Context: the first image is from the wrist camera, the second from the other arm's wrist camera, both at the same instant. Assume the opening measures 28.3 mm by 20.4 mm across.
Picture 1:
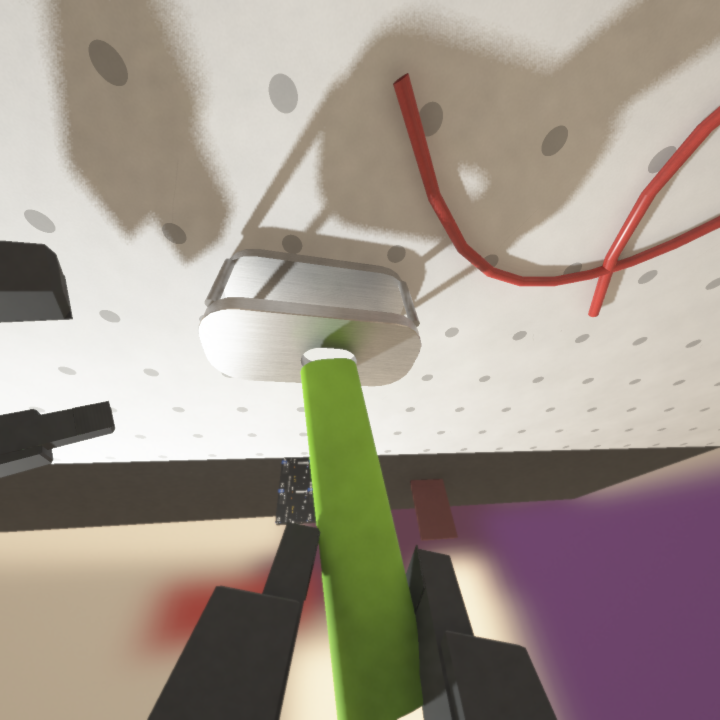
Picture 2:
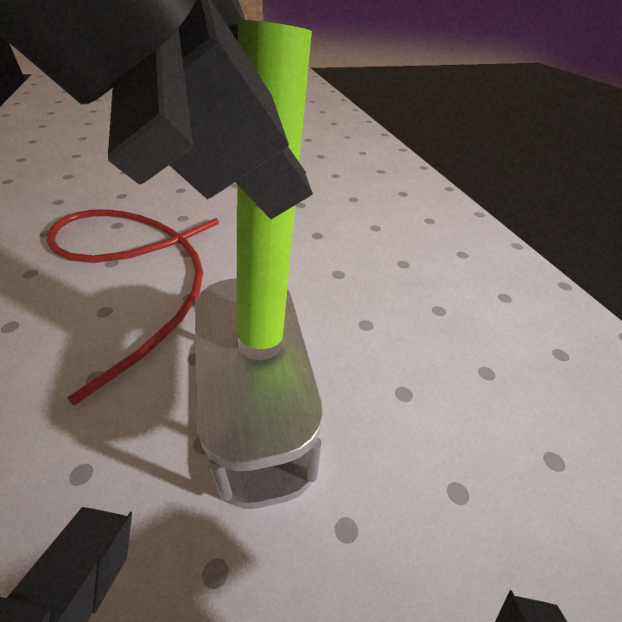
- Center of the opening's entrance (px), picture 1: [329, 362]
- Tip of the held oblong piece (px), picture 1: [329, 369]
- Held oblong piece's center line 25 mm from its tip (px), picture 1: [337, 416]
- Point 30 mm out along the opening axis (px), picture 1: [329, 414]
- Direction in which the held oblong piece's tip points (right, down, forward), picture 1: [-0.21, -0.83, 0.51]
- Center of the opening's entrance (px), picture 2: [259, 336]
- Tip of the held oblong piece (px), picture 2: [259, 329]
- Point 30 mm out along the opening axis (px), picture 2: [255, 287]
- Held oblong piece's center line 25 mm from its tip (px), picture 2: [261, 282]
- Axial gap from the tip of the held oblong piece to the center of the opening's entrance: 4.9 mm
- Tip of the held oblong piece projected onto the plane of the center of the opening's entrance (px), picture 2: [259, 336]
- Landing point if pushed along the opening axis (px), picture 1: [328, 362]
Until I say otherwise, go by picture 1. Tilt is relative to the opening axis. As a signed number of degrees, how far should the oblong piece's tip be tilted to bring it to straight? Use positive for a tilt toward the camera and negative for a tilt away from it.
-8°
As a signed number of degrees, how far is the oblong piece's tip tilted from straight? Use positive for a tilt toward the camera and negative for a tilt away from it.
+8°
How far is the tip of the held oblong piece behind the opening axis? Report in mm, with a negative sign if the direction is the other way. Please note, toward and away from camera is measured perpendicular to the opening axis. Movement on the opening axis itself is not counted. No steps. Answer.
0.0
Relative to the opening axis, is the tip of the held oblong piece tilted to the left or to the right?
Left
